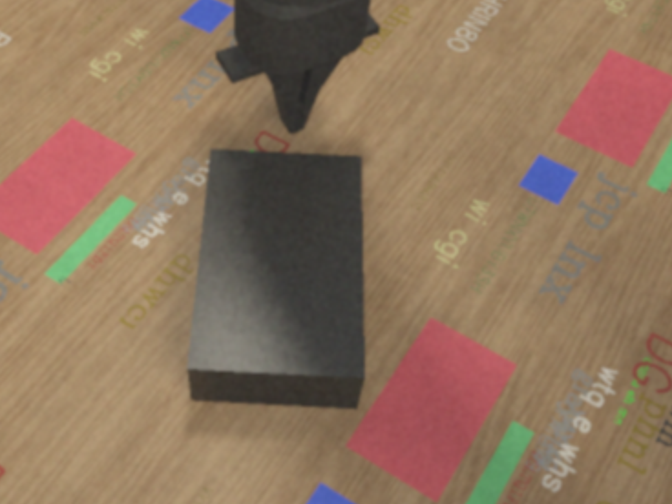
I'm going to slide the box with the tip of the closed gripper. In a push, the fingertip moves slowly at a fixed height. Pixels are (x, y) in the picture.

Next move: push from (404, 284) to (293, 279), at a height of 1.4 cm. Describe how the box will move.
It slides along with almost no turn.

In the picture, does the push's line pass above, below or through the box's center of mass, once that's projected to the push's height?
Through it

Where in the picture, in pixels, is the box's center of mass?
(280, 272)
